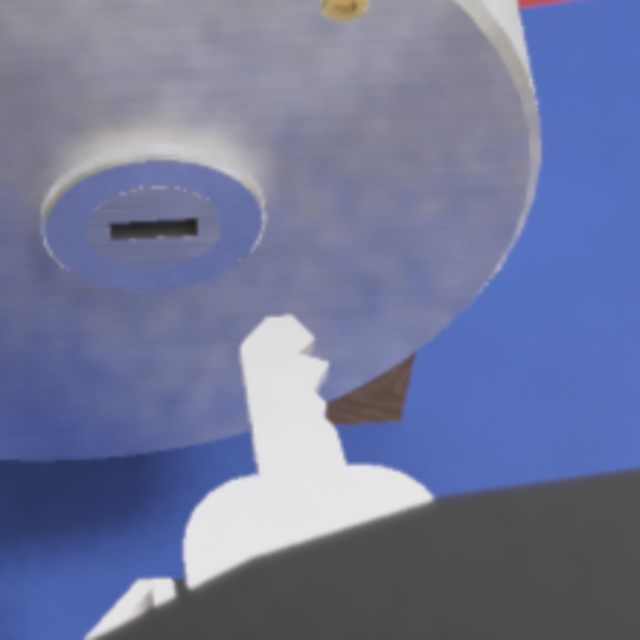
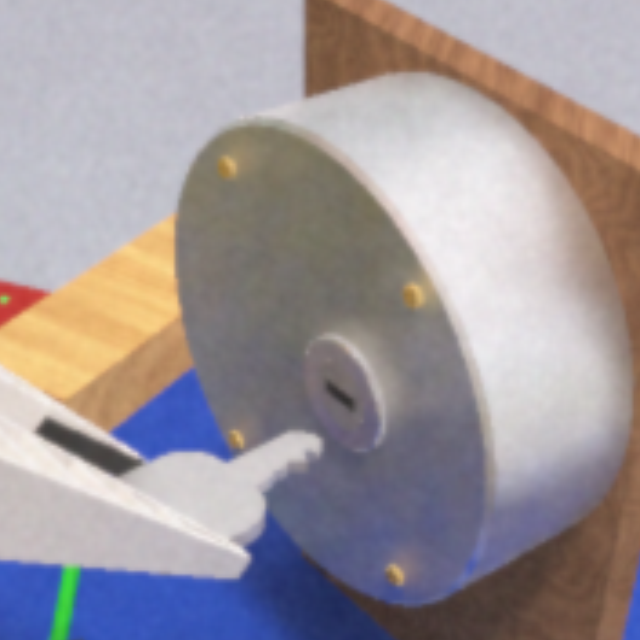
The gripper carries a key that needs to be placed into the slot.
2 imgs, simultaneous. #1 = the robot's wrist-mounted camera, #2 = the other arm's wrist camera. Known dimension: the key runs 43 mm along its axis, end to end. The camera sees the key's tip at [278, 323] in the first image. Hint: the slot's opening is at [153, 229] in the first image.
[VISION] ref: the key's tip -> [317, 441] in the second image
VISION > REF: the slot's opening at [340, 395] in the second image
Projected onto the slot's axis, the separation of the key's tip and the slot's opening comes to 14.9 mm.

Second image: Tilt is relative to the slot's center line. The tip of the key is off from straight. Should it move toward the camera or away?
toward

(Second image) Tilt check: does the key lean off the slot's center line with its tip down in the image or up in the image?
up

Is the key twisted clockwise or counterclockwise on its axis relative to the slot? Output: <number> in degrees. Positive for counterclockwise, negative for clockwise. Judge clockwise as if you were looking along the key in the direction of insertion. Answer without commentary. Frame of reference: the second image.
0.3

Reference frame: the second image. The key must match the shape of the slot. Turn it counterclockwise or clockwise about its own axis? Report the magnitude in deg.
clockwise, 0.3°

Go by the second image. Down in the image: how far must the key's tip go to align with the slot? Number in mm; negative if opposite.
-6.2

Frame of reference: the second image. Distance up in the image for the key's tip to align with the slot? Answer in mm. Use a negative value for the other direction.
6.2

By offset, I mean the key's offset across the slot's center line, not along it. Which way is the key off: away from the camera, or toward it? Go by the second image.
toward

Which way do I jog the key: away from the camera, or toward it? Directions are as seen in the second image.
away

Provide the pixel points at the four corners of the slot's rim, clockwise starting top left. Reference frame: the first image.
[109, 222], [197, 217], [197, 235], [110, 240]

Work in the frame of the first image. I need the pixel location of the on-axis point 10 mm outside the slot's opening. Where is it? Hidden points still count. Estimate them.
[159, 306]

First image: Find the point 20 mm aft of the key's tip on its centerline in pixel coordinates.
[306, 495]

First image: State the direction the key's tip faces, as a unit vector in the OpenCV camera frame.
[-0.10, -0.88, 0.46]

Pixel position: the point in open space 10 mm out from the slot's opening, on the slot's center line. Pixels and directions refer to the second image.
[299, 413]

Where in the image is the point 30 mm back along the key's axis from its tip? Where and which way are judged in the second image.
[184, 509]

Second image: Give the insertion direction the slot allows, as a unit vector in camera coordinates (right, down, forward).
[0.74, -0.40, 0.53]

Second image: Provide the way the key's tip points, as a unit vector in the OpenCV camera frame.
[0.71, -0.43, 0.56]

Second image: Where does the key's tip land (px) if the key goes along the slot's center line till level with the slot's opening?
[379, 413]

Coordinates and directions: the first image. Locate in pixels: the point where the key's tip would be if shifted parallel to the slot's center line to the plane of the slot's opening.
[266, 205]
